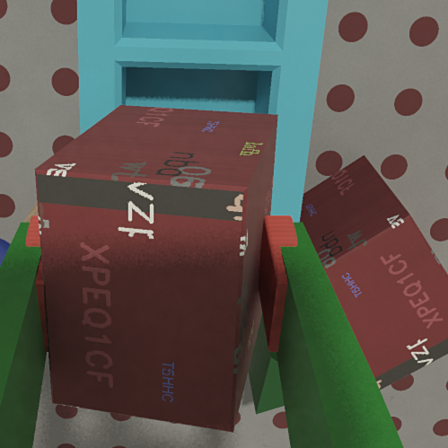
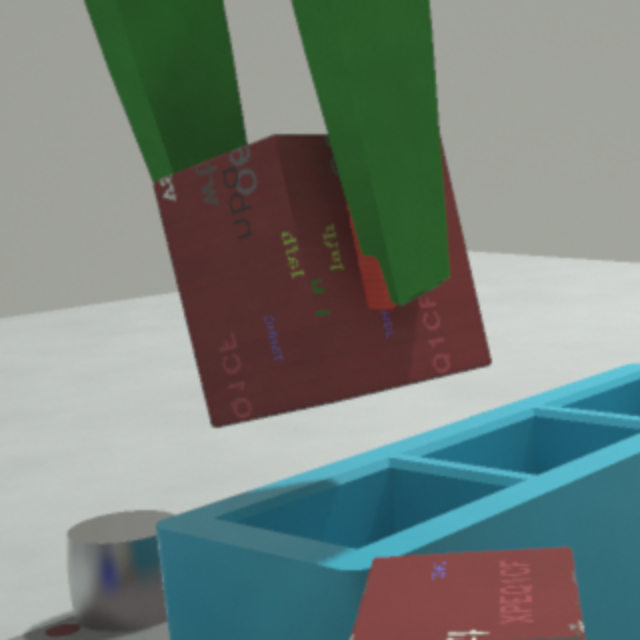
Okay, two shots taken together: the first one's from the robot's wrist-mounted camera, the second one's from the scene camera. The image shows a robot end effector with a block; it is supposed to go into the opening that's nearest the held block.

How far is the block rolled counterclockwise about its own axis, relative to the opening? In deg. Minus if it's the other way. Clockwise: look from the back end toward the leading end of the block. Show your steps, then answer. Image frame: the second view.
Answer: Across its leading end, its midline runs from (299, 408) to (418, 383)
Matched to the opening, that would run from (301, 408) to (416, 383)
So it's rolled about 2° counterclockwise
So: +2

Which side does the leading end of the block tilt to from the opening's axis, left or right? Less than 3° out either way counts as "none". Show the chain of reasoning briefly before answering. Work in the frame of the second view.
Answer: Leading end at (356, 396)
50 mm back along its center line: (306, 184)
If it were straight, that would be at (339, 177)
The difference has a component of 33.2 px left
At about 4.47 px/mm, that's 33.2 / 4.47 = 7.4 mm
Its back end leans asin(7.4 / 50) = 9° that way, so its leading end points right
So: right

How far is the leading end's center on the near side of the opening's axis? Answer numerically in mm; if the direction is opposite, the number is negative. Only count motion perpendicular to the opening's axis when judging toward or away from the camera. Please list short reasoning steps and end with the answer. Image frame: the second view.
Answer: The second view: leading end at (356, 396), opening at (374, 498)
The first view: leading end at (195, 209), opening at (192, 165)
Let g be the gap along the axis, d the offset away from the second view's camera, and s the offset to the right in the second view
s ≈ -2.3 mm
In the second view it looks 23.8 mm out along the axis: 0.96 g + 0.28 d = 23.8
In the first view it looks 11.6 mm out along the axis: 0.34 g - 0.76 d - 0.55 s = 11.6
Solving: g = 25.4 mm, d = -2.2 mm
So: +2.2

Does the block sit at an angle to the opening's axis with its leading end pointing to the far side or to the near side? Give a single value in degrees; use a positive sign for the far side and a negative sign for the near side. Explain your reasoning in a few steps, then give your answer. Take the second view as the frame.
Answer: If it were straight, the block would be seen about 78° from end-on
It's seen about 89° from end-on
Its back end leans 89 - 78 = 11° to the far side, so its leading end points to the near side
So: -11
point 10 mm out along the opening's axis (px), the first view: (194, 177)
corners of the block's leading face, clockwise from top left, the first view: (123, 107), (275, 116), (261, 303), (127, 287)
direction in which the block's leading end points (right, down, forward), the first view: [0.24, -0.41, 0.88]
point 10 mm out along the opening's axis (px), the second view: (371, 457)
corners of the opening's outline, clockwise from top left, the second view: (224, 517), (389, 459), (516, 480), (357, 545)
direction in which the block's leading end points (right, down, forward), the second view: [0.22, 0.97, 0.07]
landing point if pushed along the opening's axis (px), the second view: (365, 501)
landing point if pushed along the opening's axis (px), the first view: (191, 175)

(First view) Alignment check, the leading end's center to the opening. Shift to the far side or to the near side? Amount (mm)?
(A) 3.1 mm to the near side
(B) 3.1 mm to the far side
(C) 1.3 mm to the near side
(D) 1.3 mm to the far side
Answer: A

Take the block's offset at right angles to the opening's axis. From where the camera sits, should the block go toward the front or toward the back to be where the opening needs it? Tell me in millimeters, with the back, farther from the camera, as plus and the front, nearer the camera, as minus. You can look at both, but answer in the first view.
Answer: -3.1 mm
